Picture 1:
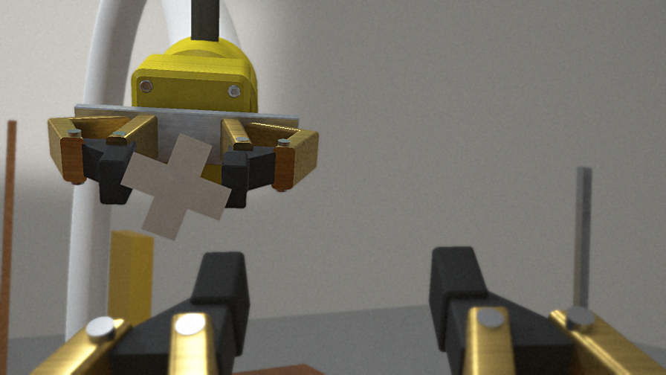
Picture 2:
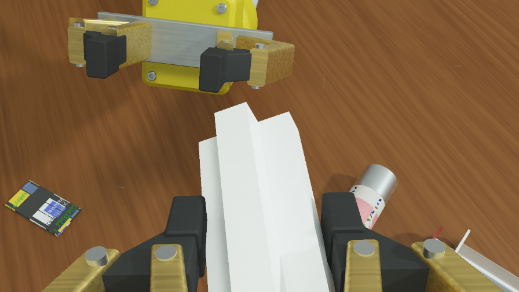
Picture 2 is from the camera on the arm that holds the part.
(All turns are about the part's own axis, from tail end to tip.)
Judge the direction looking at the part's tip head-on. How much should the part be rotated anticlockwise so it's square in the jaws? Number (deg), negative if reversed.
19
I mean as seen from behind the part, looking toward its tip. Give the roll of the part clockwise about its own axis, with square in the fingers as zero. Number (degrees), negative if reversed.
-19
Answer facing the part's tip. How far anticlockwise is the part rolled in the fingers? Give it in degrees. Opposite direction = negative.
-19
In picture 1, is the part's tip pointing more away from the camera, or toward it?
Toward
